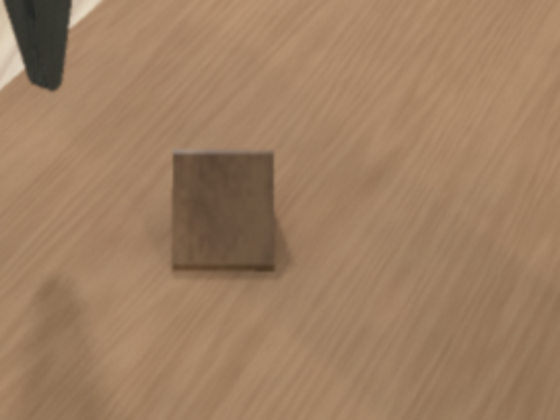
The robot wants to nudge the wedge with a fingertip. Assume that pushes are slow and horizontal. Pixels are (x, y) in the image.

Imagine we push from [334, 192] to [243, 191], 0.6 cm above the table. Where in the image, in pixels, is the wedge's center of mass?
[222, 208]

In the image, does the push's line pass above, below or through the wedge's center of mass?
Above it

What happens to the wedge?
It slides, and turns counterclockwise by about 30° (seen from above).
